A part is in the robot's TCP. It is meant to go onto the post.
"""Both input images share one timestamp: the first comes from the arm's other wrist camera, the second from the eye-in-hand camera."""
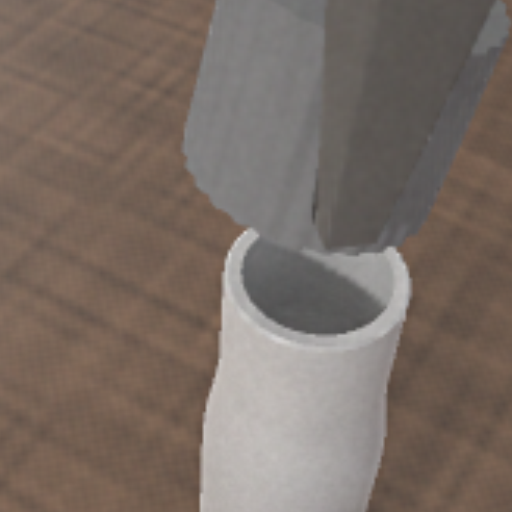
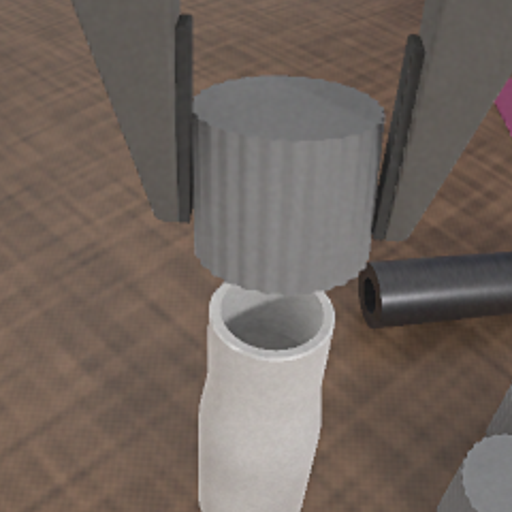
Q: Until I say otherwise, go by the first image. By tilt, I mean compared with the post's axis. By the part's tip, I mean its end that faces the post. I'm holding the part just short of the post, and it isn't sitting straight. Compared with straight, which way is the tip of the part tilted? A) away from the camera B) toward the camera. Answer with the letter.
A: B

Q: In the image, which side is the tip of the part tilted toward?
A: Left

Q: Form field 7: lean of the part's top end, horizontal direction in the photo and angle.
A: Right, 10°

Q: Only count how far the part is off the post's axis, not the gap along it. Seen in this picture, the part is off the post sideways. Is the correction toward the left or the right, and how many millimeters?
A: Toward the right, 2.5 mm

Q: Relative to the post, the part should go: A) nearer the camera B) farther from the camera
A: B
